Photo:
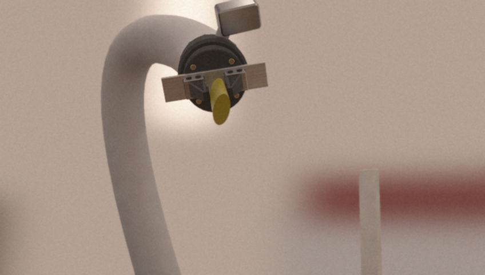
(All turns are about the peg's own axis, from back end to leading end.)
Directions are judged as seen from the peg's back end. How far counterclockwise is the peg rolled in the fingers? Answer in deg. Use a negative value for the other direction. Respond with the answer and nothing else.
19.4
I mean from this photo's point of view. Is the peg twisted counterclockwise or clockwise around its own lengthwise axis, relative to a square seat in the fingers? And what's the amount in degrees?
clockwise, 19.4°
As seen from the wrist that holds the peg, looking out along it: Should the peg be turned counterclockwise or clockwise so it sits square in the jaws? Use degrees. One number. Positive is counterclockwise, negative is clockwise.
-19.4
